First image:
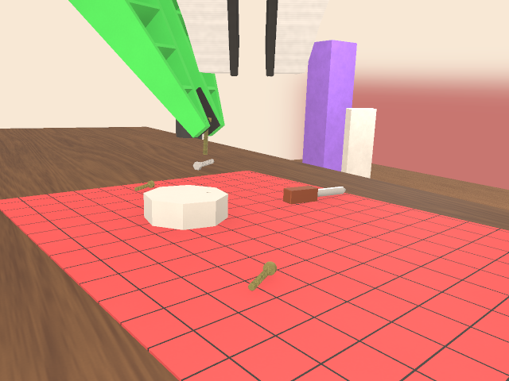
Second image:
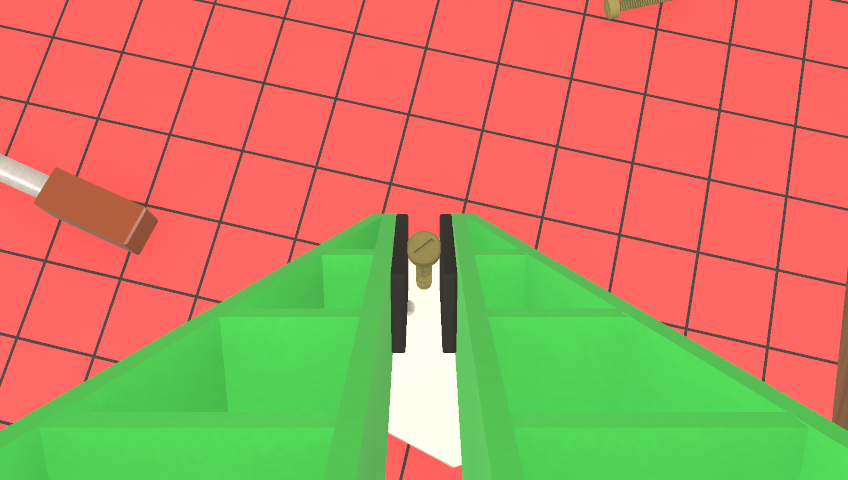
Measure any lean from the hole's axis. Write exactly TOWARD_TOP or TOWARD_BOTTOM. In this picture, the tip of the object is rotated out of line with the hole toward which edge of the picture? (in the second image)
TOWARD_BOTTOM
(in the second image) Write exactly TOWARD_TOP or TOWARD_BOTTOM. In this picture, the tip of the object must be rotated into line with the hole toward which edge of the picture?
TOWARD_TOP
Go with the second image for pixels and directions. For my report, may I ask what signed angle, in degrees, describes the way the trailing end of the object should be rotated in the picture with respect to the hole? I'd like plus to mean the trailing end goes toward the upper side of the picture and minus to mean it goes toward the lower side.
-2.8°
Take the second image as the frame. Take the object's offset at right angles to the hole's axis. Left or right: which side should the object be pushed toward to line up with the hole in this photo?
left
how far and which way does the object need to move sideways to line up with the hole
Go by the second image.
3.8 mm left
